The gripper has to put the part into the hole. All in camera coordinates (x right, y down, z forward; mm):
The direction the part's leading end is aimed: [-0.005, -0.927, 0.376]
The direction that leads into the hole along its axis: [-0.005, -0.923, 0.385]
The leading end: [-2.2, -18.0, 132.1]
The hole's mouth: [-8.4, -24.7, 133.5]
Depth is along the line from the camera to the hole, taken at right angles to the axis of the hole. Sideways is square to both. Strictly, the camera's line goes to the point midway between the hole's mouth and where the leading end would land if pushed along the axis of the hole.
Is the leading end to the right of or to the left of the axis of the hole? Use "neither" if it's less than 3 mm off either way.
right

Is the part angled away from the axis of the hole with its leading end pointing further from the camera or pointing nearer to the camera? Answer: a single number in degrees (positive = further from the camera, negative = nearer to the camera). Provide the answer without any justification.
-1

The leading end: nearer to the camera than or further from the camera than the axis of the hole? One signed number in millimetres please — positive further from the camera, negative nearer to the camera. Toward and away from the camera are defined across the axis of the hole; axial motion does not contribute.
1.0
